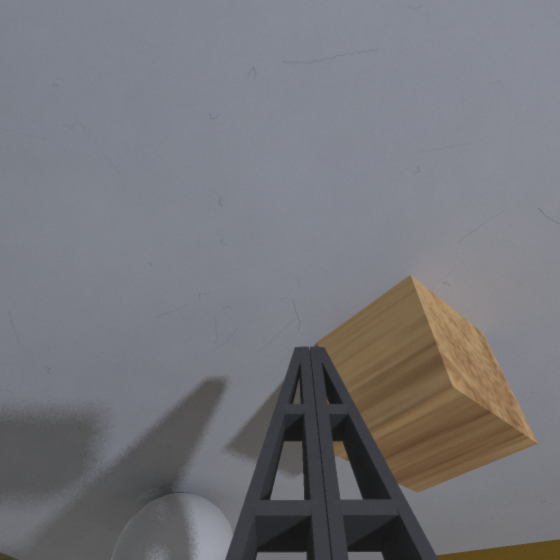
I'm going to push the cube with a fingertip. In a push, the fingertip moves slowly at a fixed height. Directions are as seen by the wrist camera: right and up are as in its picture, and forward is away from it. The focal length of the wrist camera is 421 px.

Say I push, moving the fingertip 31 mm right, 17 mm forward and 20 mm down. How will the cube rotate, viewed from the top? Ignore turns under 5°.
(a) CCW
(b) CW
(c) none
c

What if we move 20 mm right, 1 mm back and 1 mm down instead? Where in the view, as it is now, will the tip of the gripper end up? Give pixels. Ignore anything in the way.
(398, 358)

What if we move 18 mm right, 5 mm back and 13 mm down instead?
(392, 416)
